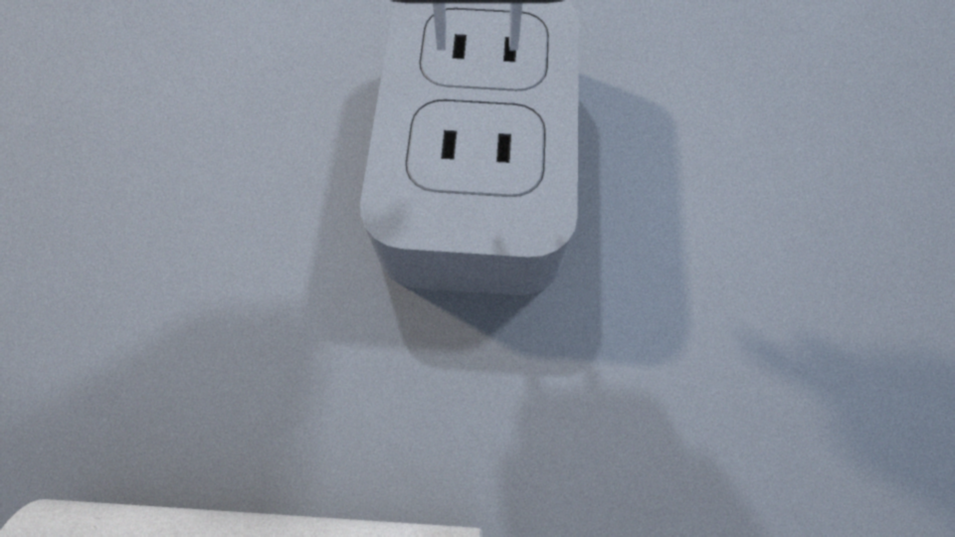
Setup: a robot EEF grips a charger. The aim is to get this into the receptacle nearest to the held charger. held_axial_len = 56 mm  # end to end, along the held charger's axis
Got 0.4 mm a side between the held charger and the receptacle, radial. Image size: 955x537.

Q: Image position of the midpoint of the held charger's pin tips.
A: (477, 37)
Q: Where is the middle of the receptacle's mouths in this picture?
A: (476, 146)
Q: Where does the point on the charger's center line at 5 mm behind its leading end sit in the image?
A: (477, 15)
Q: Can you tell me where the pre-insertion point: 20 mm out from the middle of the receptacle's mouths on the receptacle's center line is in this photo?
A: (476, 88)
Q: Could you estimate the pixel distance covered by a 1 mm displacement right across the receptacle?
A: 4.3
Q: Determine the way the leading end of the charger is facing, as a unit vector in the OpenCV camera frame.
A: [0.00, 0.36, 0.93]
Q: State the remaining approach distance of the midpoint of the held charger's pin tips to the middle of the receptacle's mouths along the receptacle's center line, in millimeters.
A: 32.5 mm
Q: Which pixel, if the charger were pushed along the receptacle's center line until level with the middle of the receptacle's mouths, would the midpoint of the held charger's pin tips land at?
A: (477, 143)
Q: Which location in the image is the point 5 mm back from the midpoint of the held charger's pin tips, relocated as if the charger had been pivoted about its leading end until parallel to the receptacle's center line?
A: (477, 15)
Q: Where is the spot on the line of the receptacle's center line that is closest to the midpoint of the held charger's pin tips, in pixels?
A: (476, 41)
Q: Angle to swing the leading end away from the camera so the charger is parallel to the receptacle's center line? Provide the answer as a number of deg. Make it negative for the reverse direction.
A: -1
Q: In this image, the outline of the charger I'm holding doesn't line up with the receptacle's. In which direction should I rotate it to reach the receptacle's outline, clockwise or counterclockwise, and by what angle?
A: Clockwise, 4°.
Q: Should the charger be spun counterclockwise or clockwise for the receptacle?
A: Clockwise
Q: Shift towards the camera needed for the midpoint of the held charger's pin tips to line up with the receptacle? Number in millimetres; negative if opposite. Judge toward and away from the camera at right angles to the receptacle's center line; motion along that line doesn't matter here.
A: 0.8
